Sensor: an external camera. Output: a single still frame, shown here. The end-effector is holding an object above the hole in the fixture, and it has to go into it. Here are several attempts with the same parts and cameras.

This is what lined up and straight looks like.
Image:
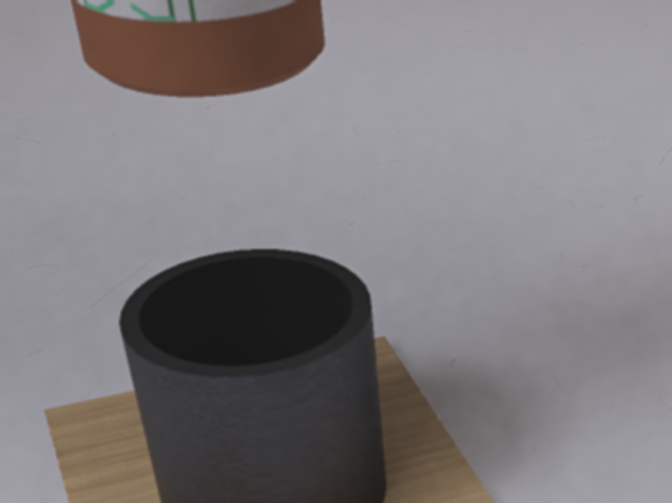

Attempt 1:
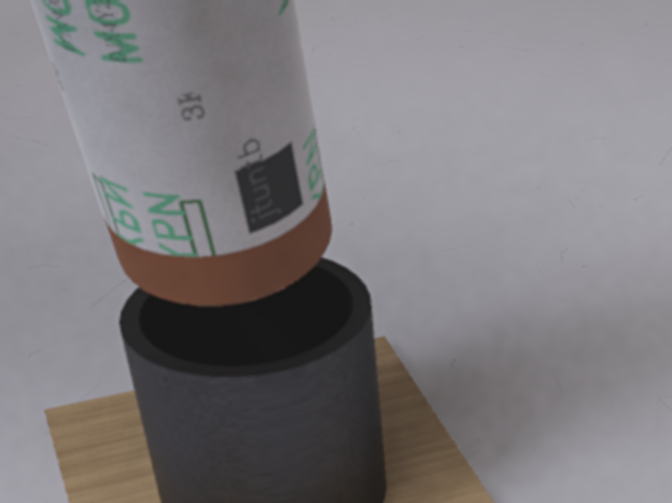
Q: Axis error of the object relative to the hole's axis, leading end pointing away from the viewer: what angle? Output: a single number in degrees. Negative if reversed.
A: +9

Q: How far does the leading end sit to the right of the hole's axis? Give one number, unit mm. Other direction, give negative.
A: -1.8

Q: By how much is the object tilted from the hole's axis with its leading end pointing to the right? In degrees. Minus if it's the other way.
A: +4

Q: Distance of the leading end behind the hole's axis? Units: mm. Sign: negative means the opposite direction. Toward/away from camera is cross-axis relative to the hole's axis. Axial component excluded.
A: +2.2

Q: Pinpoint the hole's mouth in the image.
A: (247, 308)

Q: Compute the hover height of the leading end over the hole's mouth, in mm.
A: 14.0

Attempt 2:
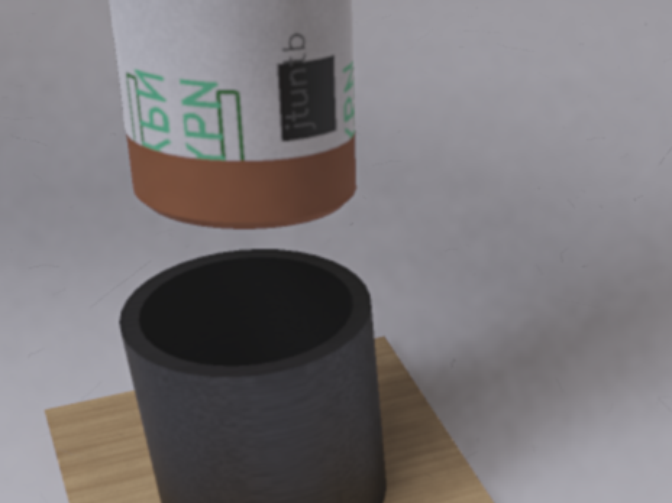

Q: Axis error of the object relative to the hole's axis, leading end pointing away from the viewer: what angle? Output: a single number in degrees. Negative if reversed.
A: -7

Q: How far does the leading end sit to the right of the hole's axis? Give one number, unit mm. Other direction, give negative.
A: +3.4

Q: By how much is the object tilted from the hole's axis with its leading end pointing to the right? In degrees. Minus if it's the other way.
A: -4

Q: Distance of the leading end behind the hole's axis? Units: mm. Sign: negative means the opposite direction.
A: +1.1

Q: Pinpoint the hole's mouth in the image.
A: (247, 308)

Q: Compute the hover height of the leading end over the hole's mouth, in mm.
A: 24.6

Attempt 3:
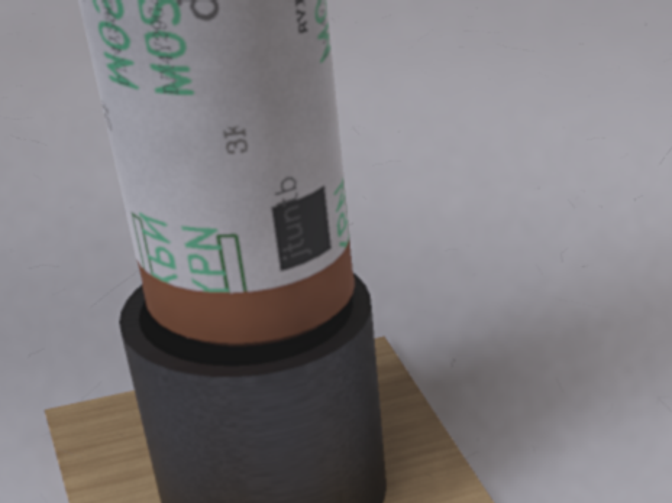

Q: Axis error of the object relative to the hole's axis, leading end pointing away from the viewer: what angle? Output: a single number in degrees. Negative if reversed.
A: +1

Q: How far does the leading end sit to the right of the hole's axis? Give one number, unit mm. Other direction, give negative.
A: +1.5

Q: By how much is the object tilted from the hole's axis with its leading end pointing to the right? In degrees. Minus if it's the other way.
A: 0

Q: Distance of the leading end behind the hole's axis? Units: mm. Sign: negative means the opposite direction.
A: +2.9

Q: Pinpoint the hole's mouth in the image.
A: (247, 308)

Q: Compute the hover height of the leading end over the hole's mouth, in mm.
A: 1.2

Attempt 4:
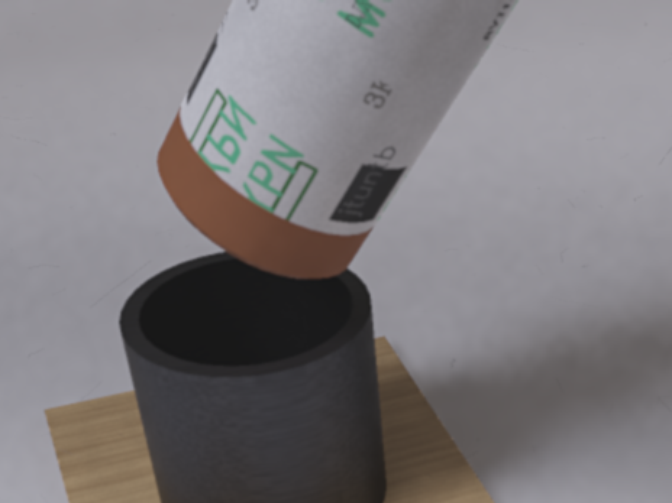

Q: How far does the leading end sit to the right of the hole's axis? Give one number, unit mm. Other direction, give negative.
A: +4.5

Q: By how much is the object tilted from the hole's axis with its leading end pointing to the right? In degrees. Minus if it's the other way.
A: -31

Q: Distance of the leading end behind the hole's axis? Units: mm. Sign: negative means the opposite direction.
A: +5.3

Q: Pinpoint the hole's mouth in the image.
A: (247, 308)

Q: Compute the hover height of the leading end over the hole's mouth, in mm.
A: 18.9
